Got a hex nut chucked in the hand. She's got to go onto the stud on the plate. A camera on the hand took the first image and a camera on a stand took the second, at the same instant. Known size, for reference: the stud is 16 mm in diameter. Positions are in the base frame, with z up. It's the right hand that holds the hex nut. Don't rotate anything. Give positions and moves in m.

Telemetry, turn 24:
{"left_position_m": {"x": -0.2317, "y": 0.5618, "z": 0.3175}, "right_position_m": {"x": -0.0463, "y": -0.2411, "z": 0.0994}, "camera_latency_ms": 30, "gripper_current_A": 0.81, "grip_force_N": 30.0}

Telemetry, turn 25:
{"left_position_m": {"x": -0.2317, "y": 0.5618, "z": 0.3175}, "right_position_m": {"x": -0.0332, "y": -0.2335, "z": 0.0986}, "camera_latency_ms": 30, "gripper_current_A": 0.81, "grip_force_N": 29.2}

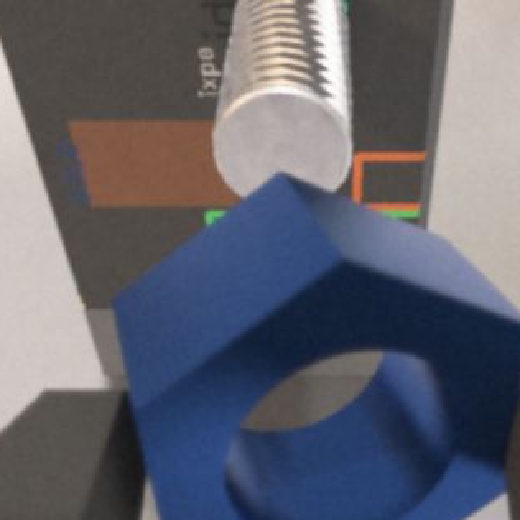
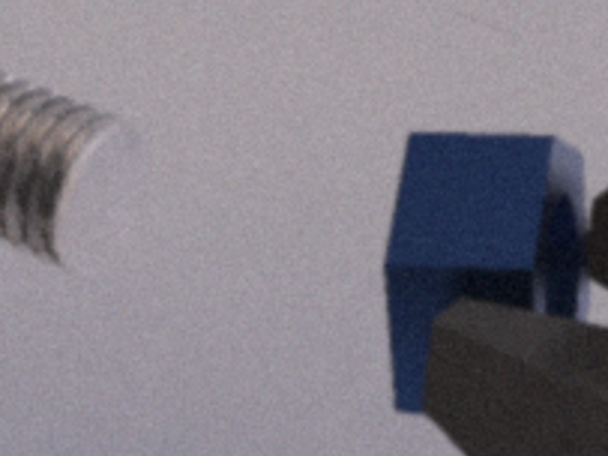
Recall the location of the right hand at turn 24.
{"x": -0.0463, "y": -0.2411, "z": 0.0994}
